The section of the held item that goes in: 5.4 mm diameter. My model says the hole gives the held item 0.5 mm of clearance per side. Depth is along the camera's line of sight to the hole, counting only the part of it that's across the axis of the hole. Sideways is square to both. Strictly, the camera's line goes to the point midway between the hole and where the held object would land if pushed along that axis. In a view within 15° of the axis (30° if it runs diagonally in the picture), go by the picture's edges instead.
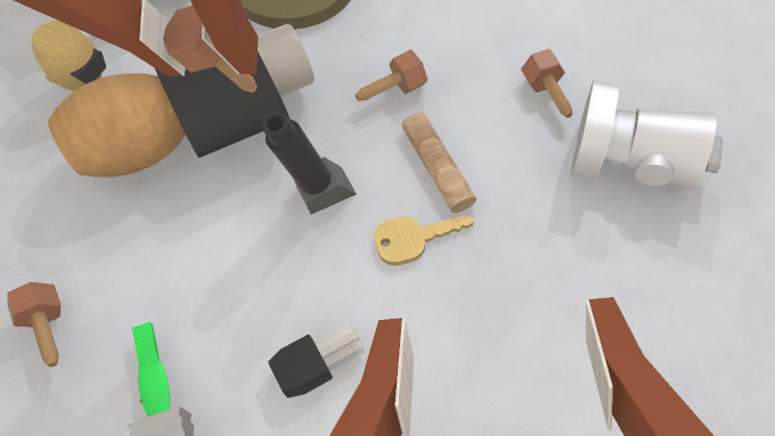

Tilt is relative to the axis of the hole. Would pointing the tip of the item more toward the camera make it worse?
Yes
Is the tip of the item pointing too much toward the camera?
Yes
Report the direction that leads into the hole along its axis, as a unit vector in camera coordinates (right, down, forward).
[0.15, 0.34, 0.93]
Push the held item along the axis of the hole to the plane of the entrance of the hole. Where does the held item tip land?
(272, 115)
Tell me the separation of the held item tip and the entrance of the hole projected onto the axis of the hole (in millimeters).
17
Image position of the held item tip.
(253, 88)
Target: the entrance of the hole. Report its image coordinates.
(274, 123)
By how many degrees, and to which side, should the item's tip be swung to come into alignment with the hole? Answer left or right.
11 degrees, left
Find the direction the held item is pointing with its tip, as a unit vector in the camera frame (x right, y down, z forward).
[0.37, 0.33, 0.87]
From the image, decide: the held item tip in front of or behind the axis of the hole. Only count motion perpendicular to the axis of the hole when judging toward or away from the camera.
Behind
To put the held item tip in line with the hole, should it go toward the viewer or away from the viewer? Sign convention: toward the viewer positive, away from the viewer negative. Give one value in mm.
3
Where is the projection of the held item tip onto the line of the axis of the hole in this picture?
(255, 96)
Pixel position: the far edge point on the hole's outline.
(270, 117)
